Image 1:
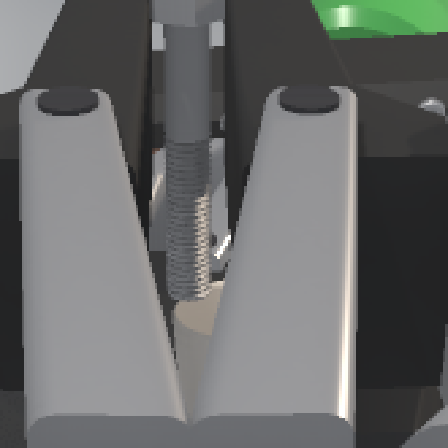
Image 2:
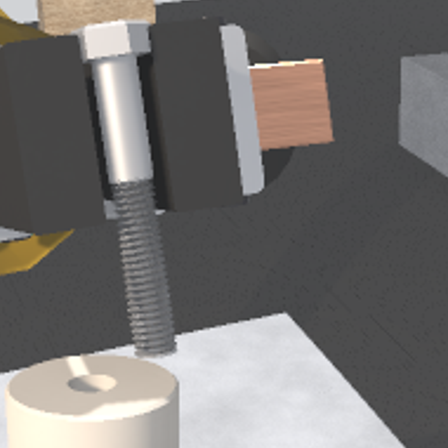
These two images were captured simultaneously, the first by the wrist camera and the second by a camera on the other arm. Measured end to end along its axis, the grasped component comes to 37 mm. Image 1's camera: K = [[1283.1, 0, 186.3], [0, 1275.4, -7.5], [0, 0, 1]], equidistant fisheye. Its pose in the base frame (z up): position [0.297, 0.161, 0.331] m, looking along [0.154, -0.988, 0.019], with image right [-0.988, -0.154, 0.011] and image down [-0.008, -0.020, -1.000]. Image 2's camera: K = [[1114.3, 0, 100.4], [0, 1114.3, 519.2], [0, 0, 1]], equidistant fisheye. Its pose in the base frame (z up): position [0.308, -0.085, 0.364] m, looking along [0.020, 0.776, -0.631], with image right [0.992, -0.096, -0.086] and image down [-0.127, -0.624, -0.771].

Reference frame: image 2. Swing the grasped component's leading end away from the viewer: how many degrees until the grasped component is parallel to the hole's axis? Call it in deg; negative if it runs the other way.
8

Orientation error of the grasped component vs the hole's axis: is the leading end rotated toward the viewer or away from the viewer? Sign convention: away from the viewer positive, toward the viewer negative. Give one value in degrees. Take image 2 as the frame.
-8

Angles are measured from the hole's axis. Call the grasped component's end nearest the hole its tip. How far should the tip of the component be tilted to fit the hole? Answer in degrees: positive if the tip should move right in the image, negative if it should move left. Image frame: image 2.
-7°

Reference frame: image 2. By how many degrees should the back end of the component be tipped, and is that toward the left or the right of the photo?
7°, toward the right.

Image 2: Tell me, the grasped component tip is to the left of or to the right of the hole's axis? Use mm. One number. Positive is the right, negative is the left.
7.2

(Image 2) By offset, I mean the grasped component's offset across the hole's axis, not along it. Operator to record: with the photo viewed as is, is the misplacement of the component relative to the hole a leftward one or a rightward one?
Rightward
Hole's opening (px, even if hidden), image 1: x=257, y=304
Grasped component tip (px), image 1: x=188, y=290
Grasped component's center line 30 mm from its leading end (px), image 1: x=187, y=41
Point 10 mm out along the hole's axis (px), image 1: x=250, y=222
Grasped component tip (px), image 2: x=156, y=353
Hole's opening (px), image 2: x=91, y=383
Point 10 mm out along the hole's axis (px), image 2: x=88, y=296
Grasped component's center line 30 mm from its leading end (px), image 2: x=117, y=85
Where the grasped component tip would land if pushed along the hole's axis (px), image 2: x=156, y=374
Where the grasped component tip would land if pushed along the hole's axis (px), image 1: x=190, y=311

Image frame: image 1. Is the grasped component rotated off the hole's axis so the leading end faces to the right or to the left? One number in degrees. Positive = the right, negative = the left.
-5

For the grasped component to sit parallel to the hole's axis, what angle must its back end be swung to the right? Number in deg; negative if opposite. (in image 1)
-5

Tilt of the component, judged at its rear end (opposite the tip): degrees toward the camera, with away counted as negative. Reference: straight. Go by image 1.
10°
